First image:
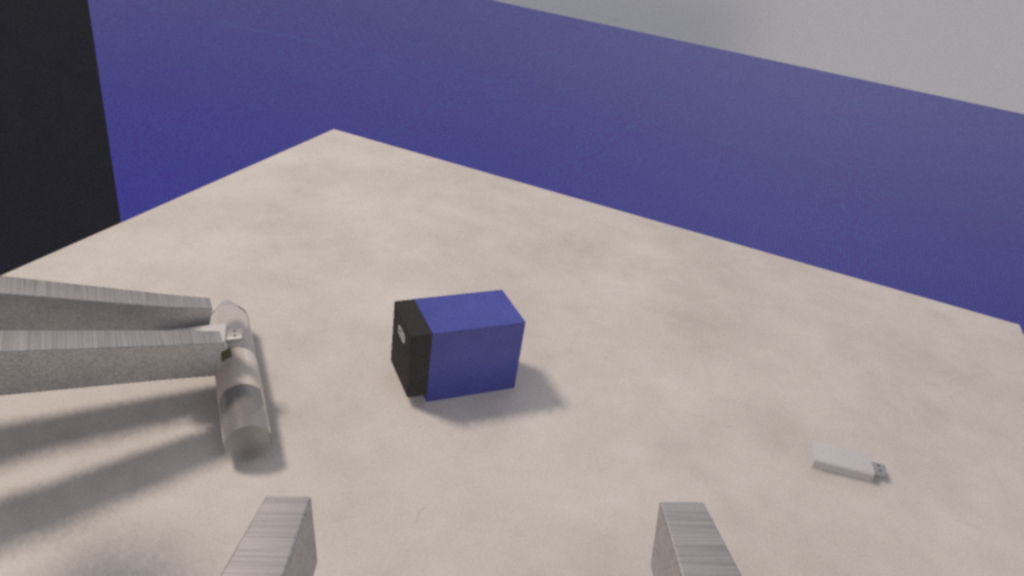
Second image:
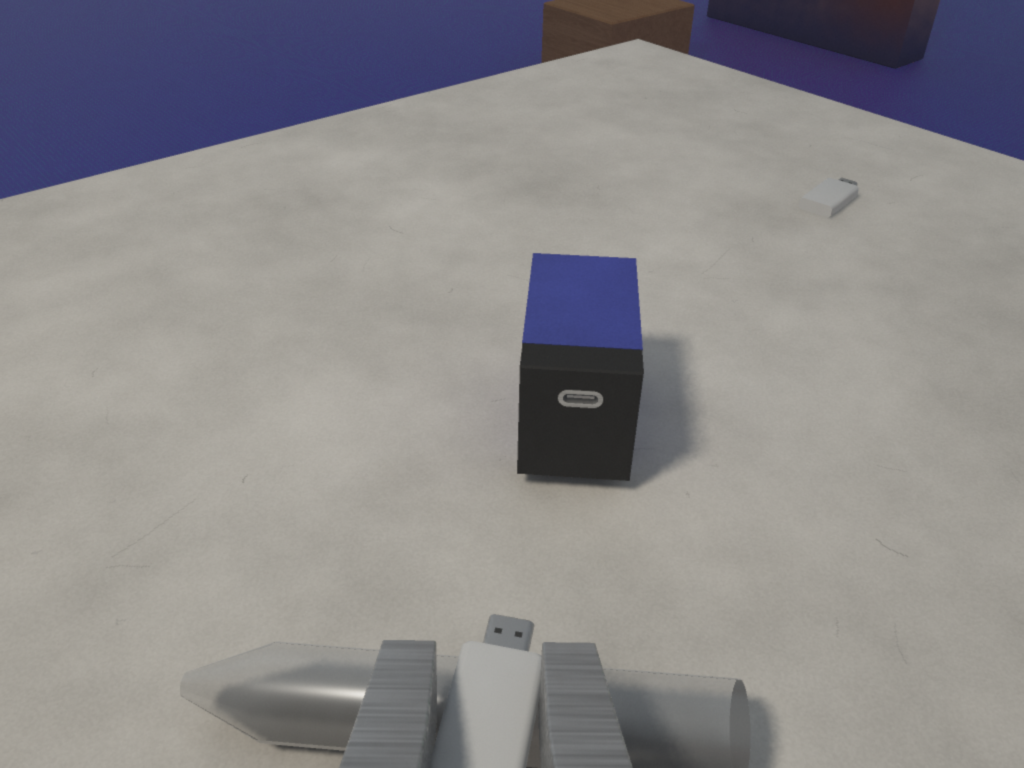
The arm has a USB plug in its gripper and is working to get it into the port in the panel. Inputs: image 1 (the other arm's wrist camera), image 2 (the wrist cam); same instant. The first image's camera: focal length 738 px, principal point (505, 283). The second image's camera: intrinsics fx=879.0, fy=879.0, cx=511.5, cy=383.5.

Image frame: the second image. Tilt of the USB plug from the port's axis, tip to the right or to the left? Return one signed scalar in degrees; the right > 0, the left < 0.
7
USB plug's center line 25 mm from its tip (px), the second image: (480, 754)

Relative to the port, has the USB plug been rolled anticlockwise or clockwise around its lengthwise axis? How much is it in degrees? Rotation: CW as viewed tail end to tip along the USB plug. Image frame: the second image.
Clockwise, 1 deg
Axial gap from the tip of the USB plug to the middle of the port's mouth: 6.8 cm
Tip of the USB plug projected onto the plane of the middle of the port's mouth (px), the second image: (533, 390)
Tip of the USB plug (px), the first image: (243, 334)
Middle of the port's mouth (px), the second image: (580, 398)
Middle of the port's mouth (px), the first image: (401, 334)
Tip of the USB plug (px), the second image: (512, 620)
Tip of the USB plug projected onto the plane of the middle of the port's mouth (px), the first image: (395, 317)
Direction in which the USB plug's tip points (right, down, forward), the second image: [0.20, -0.66, 0.72]

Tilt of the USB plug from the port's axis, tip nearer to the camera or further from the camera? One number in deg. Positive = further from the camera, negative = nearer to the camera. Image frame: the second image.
-5

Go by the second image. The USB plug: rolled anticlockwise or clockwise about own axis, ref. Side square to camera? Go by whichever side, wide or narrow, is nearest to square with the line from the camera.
Anticlockwise

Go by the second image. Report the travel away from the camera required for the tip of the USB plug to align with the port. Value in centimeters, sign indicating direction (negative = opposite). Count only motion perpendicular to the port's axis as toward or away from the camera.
0.2

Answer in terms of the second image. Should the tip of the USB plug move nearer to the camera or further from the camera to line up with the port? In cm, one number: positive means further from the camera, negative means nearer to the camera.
0.2
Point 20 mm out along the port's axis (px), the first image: (358, 339)
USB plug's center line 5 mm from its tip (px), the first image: (231, 336)
